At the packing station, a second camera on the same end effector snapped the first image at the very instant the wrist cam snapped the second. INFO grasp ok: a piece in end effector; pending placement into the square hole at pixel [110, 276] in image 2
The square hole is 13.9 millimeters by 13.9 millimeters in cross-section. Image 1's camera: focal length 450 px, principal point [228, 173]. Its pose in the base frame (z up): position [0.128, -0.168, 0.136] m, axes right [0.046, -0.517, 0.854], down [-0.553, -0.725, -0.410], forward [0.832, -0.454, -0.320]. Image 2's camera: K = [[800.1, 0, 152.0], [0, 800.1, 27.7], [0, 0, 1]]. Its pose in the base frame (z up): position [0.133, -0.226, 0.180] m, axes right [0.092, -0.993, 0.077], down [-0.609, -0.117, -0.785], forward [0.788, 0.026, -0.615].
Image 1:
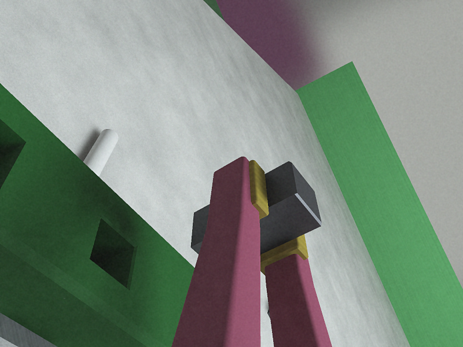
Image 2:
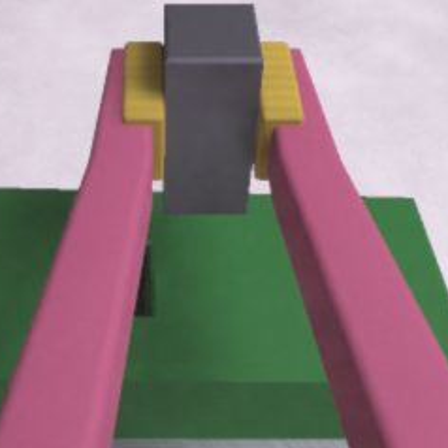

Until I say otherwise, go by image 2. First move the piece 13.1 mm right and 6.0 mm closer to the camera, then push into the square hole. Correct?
Not yet. That move goes the wrong way. Tilt the piece's rear end 4° right, pivoting on its tip. Shift the piece 13.1 mm left and 6.0 mm closer to the camera. Then push it straight in.
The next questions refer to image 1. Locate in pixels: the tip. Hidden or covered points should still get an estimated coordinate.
[205, 243]
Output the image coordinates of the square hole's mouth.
[115, 251]
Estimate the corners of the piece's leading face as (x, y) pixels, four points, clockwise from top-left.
[193, 215], [218, 239], [217, 271], [190, 247]
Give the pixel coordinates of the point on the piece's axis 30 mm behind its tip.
[301, 194]
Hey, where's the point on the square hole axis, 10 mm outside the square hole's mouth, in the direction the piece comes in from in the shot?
[145, 237]
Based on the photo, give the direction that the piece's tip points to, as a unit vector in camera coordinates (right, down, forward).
[-0.81, 0.46, 0.36]
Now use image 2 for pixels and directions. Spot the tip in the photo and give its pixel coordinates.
[202, 184]
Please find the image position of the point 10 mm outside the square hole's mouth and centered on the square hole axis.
[112, 239]
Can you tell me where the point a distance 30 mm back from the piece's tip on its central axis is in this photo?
[211, 37]
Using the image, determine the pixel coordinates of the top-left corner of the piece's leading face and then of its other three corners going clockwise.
[165, 157], [236, 157], [242, 214], [166, 214]
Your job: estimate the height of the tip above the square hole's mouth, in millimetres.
19.0 mm
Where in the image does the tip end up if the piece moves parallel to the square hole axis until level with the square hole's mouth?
[190, 257]
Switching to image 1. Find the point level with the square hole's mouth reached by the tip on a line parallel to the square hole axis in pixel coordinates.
[149, 267]
